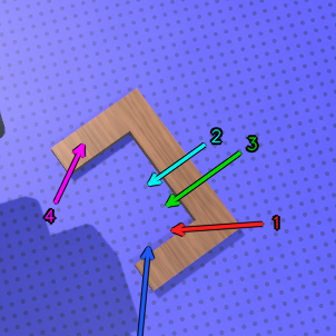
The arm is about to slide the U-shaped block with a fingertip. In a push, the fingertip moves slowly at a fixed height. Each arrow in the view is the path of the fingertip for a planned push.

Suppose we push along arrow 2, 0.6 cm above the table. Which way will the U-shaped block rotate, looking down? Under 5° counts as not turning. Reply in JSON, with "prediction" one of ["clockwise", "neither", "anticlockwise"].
{"prediction": "neither"}
